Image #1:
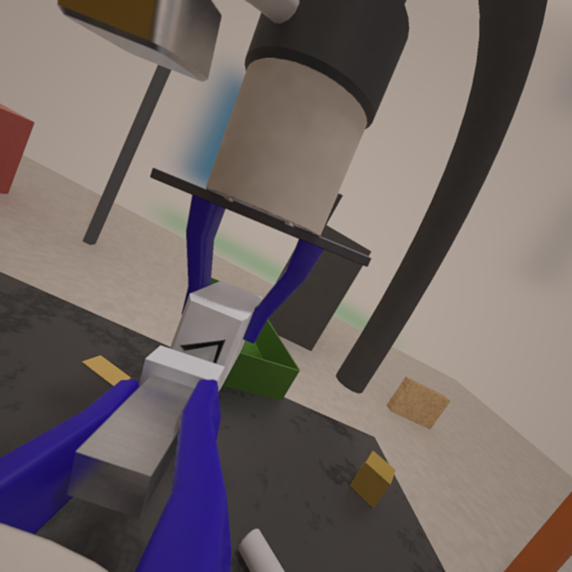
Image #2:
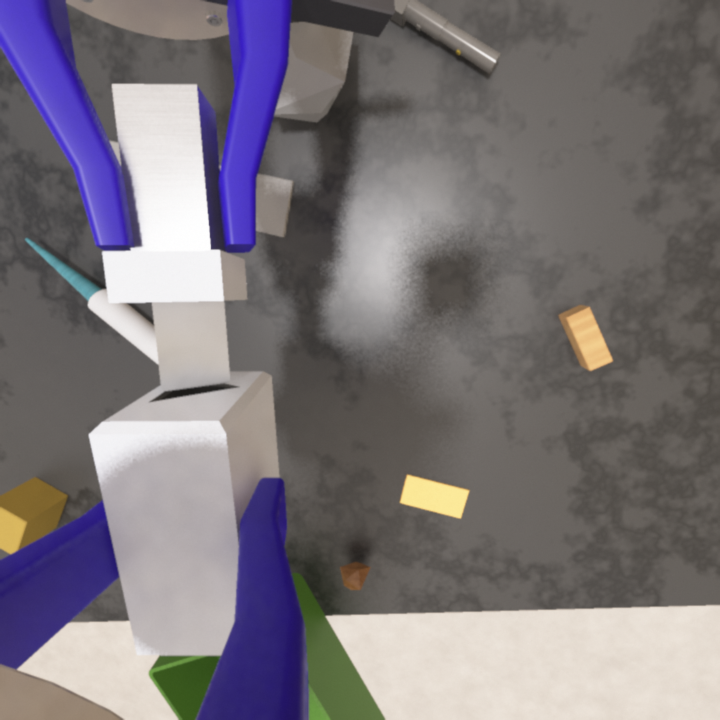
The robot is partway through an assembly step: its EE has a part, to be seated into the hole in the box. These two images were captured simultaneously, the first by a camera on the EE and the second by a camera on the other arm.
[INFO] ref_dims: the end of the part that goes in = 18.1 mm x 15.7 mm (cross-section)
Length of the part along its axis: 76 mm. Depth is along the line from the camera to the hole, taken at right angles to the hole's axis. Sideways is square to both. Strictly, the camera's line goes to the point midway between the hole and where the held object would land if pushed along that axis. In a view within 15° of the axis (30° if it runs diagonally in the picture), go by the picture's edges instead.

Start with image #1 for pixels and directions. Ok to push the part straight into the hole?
Not yet. Swing the part's rear end 5° up in the image, pivoting on its tip. Turn it 4° clockwise, as seen from its rear end. Then guide it straight in.
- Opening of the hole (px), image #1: (204, 355)
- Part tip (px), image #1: (203, 357)
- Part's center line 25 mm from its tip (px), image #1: (184, 383)
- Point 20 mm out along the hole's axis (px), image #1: (191, 371)
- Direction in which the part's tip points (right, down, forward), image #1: [0.06, -0.21, 0.98]
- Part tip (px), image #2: (194, 383)
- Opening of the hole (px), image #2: (193, 387)
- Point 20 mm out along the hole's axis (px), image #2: (184, 319)
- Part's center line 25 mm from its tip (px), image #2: (186, 297)
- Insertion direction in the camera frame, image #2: [0.01, 0.96, 0.26]
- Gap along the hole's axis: 1.0 mm
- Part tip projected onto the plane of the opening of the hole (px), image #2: (194, 386)
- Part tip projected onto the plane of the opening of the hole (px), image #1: (204, 356)

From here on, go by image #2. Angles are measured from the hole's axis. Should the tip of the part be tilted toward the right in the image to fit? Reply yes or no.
yes

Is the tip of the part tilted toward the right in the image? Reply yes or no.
no
